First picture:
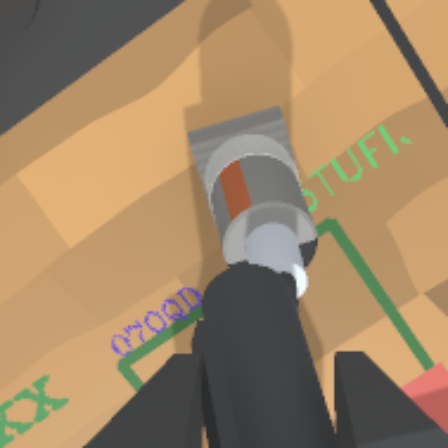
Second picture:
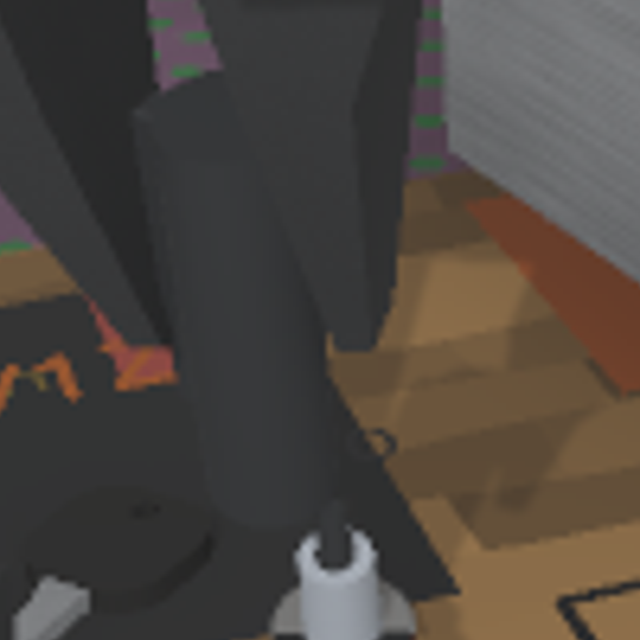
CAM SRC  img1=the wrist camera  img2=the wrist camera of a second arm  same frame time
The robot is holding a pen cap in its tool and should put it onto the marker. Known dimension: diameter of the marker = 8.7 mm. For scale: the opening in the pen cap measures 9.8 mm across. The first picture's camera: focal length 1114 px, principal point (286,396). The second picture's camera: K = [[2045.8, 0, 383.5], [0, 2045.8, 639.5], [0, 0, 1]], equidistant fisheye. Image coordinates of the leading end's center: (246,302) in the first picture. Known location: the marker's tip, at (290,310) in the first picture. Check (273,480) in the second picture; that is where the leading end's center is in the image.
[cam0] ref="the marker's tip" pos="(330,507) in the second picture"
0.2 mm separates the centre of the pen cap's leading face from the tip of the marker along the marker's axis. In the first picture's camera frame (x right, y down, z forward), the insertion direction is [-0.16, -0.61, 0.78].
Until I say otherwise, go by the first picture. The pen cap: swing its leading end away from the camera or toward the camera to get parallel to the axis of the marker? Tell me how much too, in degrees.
0 deg
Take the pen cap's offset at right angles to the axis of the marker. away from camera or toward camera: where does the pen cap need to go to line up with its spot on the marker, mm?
away from camera, 3.7 mm
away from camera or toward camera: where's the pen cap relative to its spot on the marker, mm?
toward camera, 3.7 mm
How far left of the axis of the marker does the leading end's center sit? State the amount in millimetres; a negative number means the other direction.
6.0
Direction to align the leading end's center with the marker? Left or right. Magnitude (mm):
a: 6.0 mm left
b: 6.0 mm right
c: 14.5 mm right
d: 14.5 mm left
b
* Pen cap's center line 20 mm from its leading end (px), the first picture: (266,382)
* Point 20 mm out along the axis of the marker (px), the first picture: (315,390)
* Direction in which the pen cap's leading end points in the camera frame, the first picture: [-0.16, -0.61, 0.78]
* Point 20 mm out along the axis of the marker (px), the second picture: (316,367)
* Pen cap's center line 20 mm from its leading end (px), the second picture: (255,340)
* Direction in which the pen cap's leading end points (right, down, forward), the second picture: [0.05, 0.61, 0.79]
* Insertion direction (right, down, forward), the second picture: [0.05, 0.61, 0.79]
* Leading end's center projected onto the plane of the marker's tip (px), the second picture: (273,481)
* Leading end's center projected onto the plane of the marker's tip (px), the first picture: (246,301)
